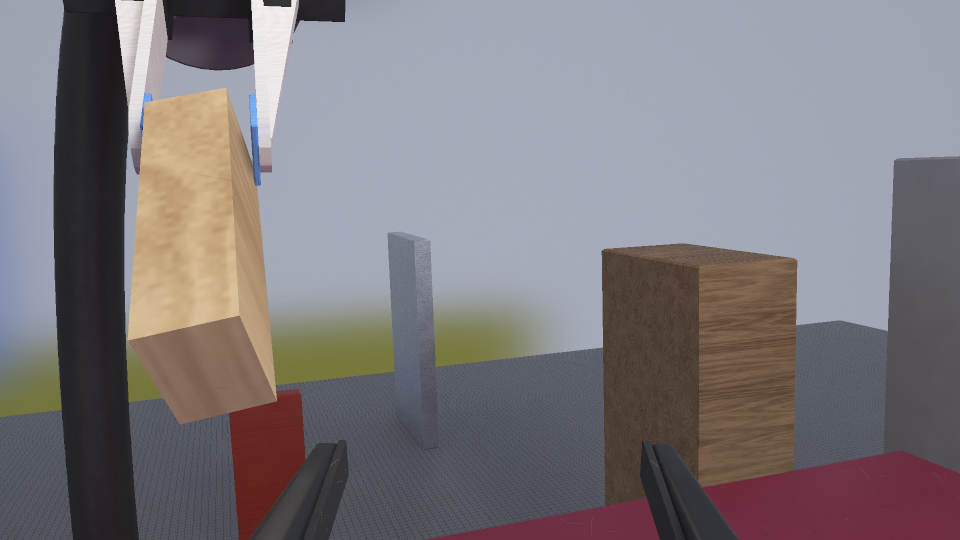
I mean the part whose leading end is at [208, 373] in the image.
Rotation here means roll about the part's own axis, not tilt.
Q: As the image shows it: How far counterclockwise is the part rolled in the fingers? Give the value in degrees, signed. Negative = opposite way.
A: 12
